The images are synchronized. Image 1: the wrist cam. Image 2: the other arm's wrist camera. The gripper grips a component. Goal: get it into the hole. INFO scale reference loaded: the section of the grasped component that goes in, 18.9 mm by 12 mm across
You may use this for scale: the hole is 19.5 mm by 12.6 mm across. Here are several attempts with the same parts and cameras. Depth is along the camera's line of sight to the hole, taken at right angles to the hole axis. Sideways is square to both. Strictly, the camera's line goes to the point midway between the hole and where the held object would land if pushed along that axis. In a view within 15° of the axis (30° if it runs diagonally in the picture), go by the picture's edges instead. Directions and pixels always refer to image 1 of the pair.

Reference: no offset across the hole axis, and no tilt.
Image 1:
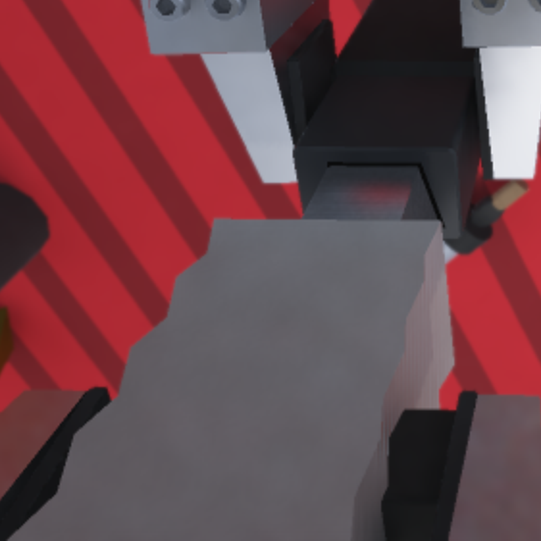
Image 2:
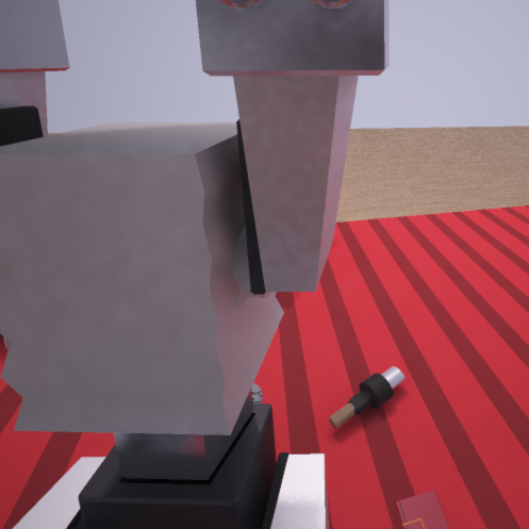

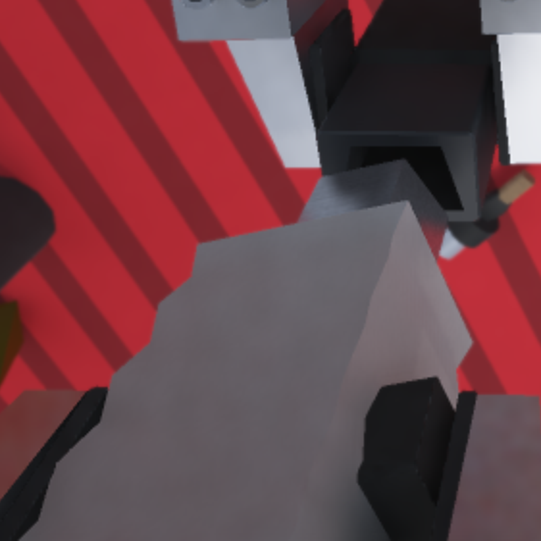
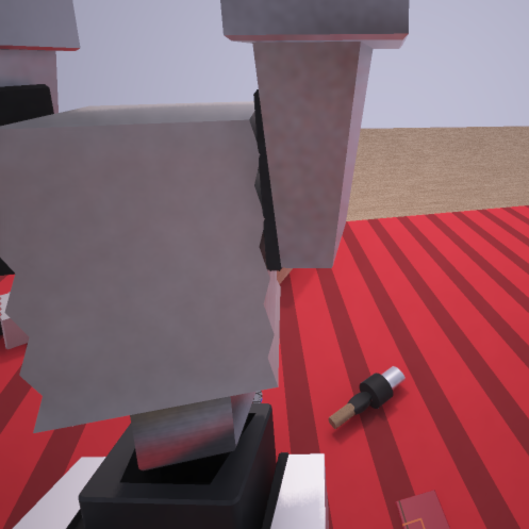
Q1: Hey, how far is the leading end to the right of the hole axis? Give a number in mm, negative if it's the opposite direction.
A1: -2.1

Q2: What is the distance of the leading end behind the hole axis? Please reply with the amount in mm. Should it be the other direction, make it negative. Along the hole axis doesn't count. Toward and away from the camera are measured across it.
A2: +1.0
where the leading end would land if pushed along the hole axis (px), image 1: x=384, y=179

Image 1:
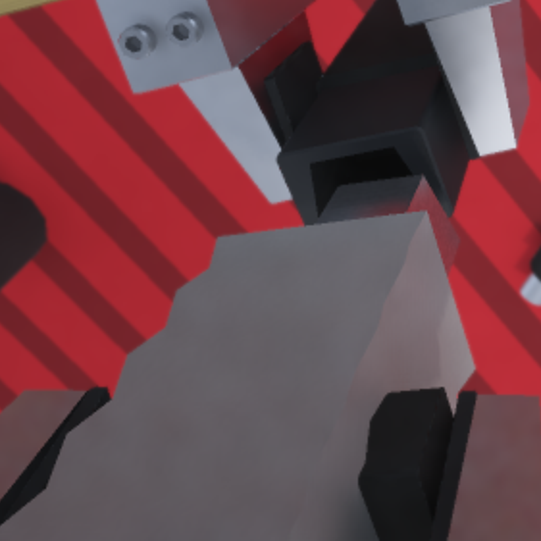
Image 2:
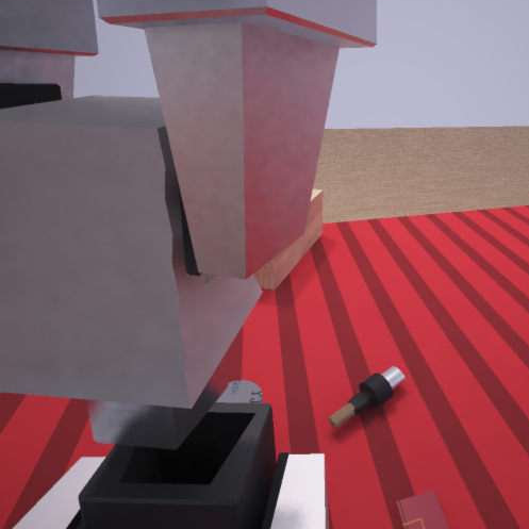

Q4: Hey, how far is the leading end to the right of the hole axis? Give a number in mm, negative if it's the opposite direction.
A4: +5.4
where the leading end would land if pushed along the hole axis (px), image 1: x=400, y=192

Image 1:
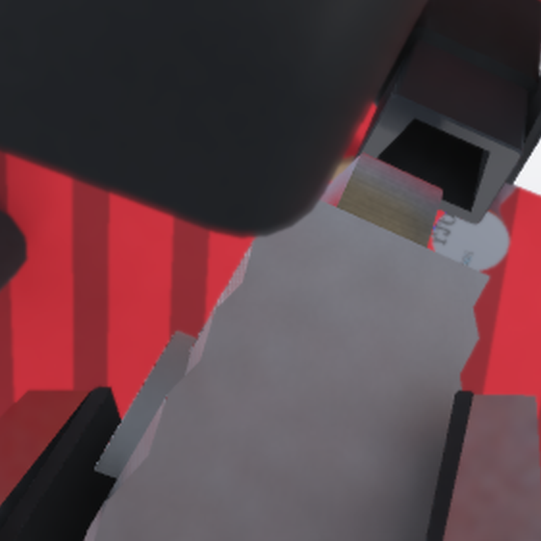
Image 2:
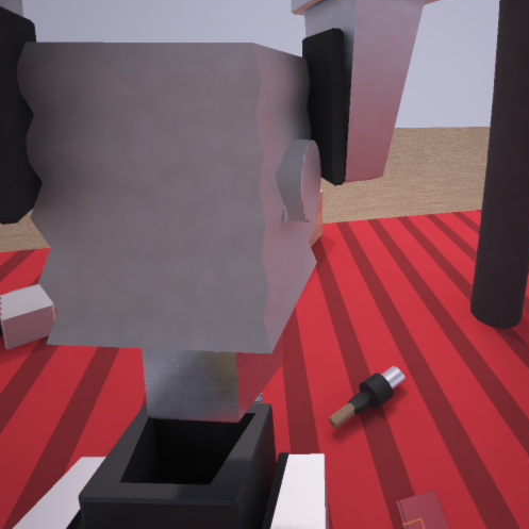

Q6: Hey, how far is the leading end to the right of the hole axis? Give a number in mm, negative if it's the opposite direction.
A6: -5.9

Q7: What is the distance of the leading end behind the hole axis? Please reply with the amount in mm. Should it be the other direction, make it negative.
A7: -2.0
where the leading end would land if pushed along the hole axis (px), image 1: x=404, y=144

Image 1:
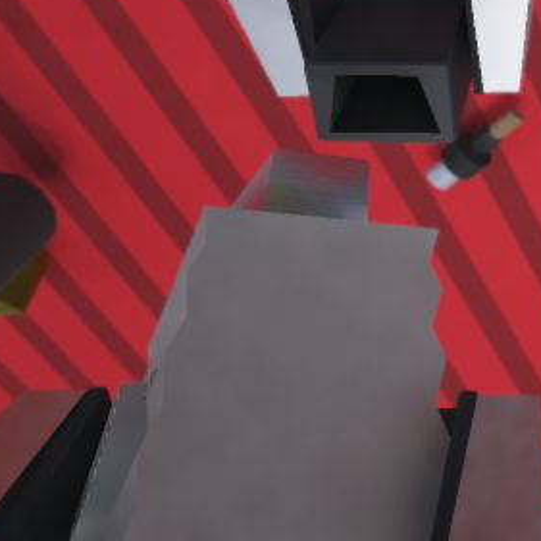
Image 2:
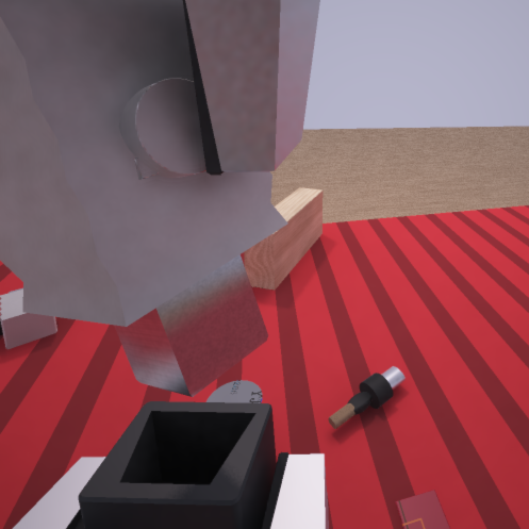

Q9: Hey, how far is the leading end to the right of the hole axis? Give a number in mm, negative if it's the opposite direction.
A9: -5.1
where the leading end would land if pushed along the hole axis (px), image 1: x=350, y=97

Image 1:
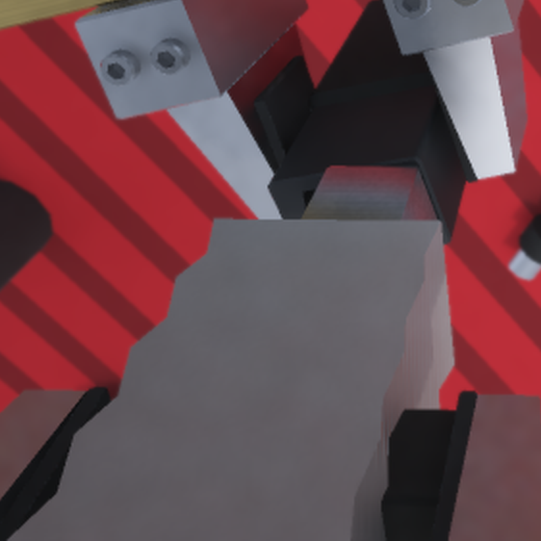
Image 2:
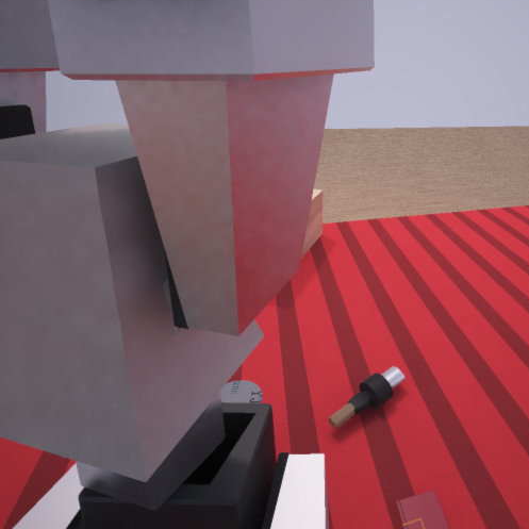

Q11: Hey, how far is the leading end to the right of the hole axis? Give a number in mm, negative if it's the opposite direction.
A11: +1.5

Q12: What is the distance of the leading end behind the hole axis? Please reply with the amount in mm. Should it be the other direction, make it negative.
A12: -4.9
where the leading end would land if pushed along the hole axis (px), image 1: x=378, y=195
